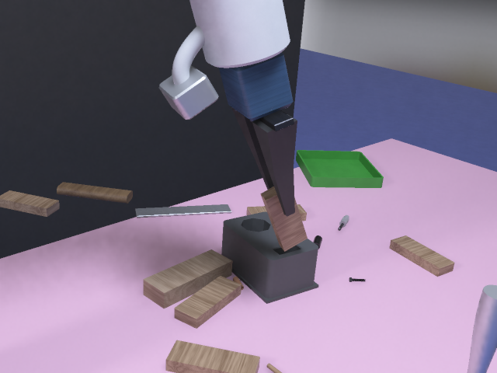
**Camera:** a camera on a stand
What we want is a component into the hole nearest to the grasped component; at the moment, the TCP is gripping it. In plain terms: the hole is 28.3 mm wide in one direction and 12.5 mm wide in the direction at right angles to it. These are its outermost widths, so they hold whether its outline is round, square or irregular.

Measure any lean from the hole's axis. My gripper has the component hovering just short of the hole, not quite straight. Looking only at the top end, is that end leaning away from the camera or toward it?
Toward the camera.
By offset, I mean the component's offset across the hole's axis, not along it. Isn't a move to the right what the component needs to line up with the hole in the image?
No
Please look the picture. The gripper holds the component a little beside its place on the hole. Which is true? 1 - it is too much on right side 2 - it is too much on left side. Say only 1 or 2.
1
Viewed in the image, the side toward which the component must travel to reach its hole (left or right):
Left
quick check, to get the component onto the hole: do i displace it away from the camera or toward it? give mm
away from the camera, 9 mm
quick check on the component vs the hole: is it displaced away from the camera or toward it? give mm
toward the camera, 9 mm
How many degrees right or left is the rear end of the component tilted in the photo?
17° left.
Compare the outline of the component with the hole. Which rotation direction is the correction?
Counterclockwise
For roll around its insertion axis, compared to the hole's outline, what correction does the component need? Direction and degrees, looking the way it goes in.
Counterclockwise 9°
